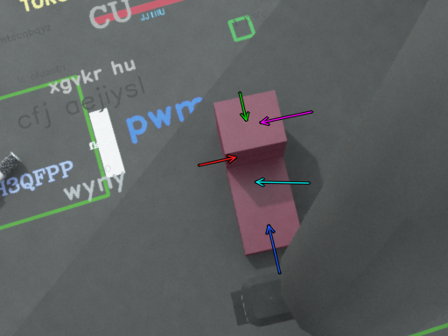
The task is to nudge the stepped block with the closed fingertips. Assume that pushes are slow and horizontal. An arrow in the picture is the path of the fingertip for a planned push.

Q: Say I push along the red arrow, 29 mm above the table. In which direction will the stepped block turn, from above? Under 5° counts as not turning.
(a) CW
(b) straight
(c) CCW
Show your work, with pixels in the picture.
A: The push goes from (199, 165) to (235, 157).
In the picture, it goes mostly right.
The center of mass is at (254, 155).
The push's line passes through the center of mass.
Pushing right, through the center of mass, slides it with almost no turn.
Answer: b
